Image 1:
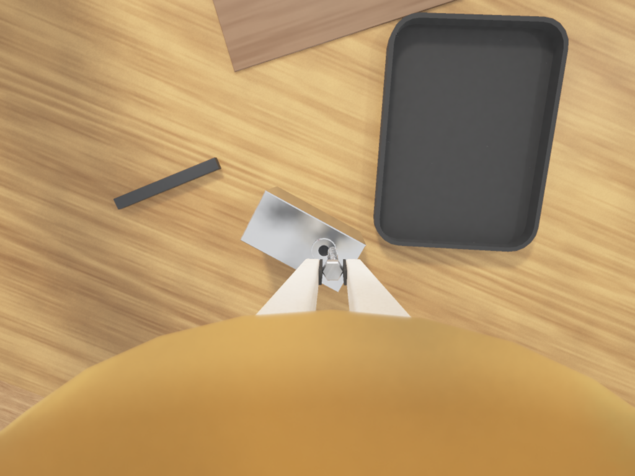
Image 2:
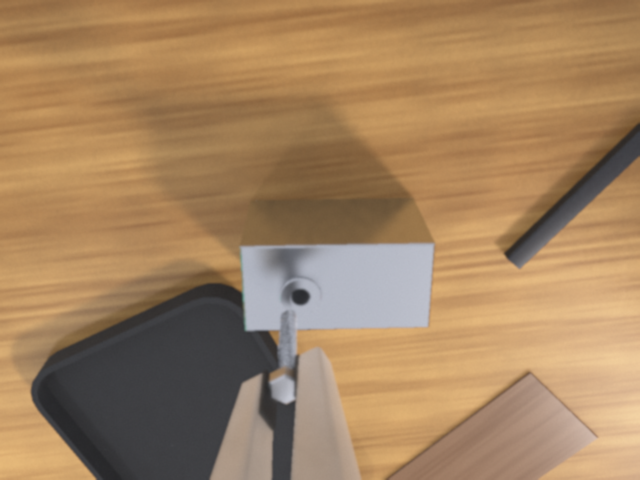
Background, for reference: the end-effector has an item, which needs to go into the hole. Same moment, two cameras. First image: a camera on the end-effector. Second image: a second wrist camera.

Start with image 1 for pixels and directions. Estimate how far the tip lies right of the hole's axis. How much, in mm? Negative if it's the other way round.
+4.6
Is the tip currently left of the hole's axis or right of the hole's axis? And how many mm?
right, 4.6 mm
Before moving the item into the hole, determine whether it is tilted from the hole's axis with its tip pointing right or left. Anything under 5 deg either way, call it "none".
none
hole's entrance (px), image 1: [323, 250]
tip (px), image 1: [332, 251]
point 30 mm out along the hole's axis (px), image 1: [322, 266]
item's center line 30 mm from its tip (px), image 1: [332, 267]
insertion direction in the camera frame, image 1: [0.05, -0.19, 0.98]
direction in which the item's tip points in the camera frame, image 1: [0.05, -0.19, 0.98]
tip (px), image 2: [288, 315]
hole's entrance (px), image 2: [300, 297]
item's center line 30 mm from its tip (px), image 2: [286, 374]
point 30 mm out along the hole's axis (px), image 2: [299, 352]
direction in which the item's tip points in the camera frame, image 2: [-0.02, -0.41, 0.91]
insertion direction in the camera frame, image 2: [-0.02, -0.41, 0.91]
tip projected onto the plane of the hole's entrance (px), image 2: [289, 306]
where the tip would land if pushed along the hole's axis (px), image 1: [332, 248]
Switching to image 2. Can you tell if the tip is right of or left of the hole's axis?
left
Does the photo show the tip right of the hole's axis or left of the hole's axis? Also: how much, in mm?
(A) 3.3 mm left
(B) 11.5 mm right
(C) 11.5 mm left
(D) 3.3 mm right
A
